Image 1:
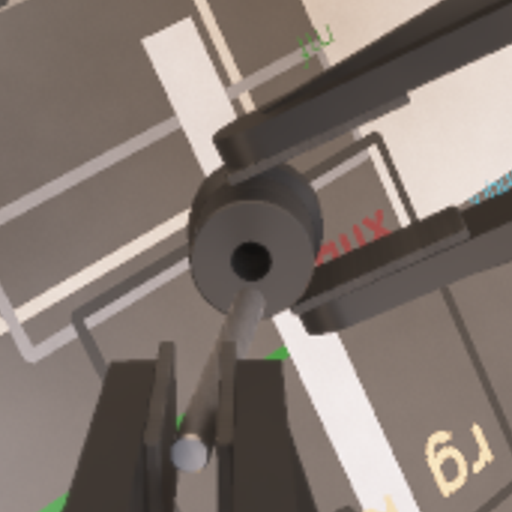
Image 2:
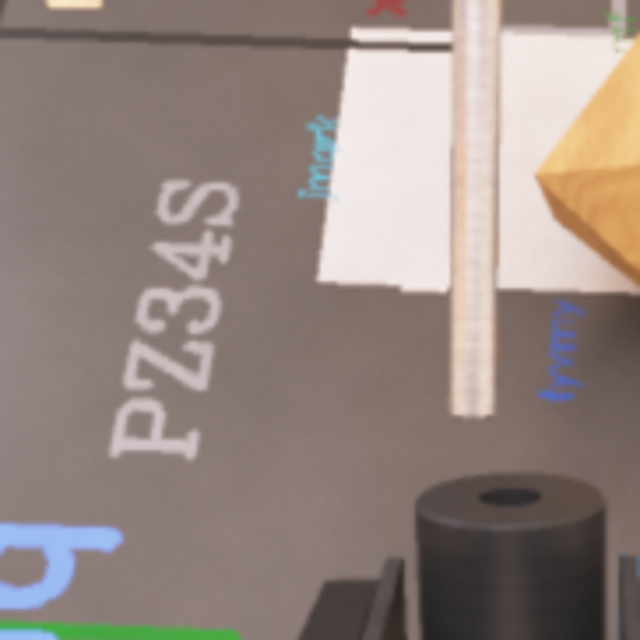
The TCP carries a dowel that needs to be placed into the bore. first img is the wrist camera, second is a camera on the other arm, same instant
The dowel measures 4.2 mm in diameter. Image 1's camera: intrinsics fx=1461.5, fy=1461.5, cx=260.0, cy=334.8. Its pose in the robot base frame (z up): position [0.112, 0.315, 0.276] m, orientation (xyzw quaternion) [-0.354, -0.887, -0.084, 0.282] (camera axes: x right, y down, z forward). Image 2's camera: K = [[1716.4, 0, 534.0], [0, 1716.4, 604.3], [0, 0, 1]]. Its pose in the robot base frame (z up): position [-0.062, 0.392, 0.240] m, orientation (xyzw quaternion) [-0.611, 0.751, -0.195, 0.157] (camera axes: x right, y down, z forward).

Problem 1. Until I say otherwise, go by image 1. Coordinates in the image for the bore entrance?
[251, 261]

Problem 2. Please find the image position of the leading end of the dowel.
[249, 302]

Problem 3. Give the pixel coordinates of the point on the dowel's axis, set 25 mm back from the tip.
[224, 365]

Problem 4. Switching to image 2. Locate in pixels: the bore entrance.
[510, 497]

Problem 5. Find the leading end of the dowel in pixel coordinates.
[472, 415]

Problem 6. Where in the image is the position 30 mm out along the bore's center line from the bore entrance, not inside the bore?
[502, 147]

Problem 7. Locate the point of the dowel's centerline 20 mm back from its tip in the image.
[475, 181]

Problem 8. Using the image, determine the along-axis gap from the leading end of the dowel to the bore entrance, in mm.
7.1 mm

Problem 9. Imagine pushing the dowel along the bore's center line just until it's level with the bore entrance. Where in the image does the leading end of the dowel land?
[475, 492]

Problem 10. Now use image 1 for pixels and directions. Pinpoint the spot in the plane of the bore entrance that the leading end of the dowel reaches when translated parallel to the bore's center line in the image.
[251, 286]

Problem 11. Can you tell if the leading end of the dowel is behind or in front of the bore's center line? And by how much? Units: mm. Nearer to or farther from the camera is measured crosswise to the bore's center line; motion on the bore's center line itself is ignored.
Behind, 3.6 mm

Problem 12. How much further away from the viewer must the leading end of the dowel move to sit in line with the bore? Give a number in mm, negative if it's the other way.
-3.6

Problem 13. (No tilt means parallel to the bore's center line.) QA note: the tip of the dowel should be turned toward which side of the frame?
Left
